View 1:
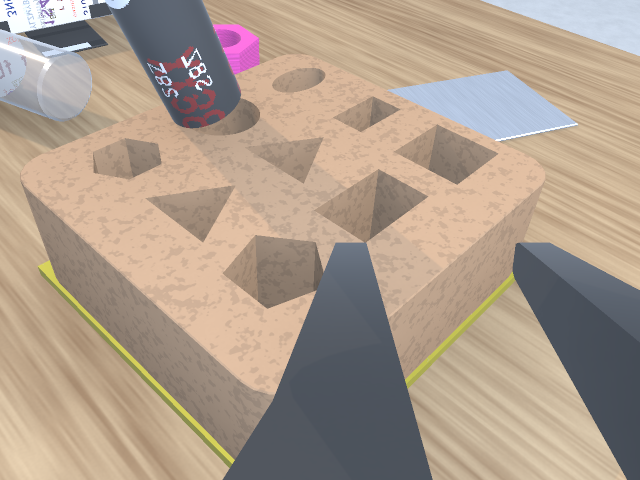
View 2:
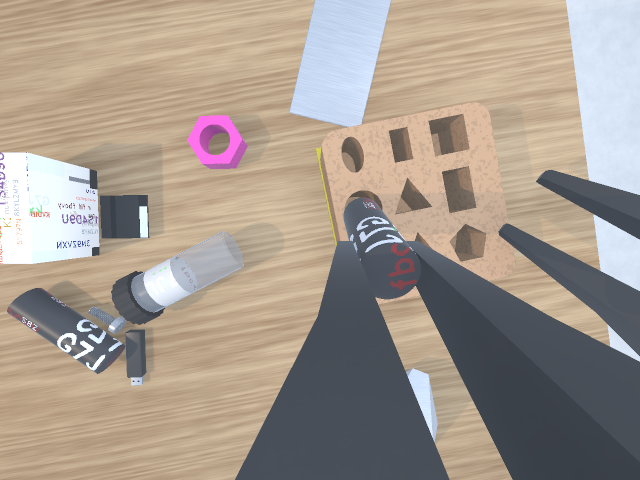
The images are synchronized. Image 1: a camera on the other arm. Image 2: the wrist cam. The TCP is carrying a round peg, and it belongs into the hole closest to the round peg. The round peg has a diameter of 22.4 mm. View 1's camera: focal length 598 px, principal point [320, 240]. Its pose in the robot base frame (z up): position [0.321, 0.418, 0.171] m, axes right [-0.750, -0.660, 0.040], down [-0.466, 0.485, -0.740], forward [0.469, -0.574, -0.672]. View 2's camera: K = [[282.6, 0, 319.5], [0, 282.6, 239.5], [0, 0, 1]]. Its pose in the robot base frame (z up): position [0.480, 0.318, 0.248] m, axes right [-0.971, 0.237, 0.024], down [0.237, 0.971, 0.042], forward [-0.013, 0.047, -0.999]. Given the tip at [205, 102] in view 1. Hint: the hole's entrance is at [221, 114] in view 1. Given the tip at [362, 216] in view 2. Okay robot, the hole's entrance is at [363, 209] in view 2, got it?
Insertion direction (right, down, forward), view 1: [-0.04, 0.74, 0.67]
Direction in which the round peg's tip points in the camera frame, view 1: [0.24, 0.60, 0.77]
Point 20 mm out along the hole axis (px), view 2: [370, 207]
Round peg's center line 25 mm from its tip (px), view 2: [368, 229]
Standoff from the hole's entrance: 5 mm
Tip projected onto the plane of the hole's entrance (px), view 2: [360, 216]
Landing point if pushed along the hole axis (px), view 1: [207, 116]
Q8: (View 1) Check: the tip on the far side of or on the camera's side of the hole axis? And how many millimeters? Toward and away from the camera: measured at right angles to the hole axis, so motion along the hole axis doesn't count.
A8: 0 mm
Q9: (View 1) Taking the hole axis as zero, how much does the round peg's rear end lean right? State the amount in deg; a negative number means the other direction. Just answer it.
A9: -18
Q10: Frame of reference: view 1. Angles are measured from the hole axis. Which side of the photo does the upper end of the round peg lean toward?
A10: The left.
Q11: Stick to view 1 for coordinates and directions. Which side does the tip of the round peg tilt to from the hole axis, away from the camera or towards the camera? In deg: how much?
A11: 7 degrees away
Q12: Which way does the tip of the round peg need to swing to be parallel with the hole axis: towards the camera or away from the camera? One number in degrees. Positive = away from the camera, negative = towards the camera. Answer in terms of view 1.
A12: -7
